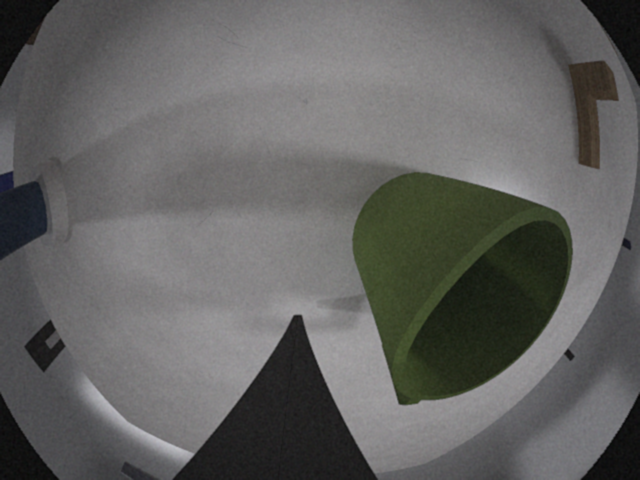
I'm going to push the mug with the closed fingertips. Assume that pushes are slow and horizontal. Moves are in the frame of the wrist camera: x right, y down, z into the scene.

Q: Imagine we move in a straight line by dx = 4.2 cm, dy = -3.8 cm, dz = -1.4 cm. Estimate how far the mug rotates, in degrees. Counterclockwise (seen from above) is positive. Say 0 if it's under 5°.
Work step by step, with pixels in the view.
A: The push goes from [298, 317] to [376, 254].
In the view, it goes mostly right.
The center of mass is at [439, 276]. Projected to the push's height, it's at [423, 258].
The push's line passes above the center of mass.
Pushing right, above the center of mass, turns it clockwise.
Answer: -27

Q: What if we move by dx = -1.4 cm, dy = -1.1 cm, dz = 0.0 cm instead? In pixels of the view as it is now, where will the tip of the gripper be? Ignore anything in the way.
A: [274, 299]

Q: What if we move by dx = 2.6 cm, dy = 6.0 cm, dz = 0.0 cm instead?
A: [340, 395]

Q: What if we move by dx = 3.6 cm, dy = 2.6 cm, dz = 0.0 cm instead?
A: [357, 355]

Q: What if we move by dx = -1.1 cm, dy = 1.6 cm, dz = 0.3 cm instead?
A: [281, 338]
